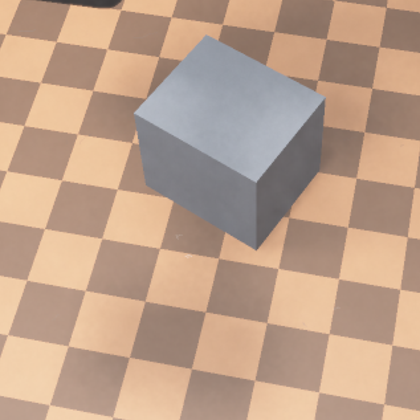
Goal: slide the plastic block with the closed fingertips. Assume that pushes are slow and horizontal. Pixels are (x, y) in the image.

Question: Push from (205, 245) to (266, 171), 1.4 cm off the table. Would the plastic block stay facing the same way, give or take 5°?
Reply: No

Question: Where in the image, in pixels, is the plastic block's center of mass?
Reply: (231, 143)

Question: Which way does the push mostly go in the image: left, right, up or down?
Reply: up
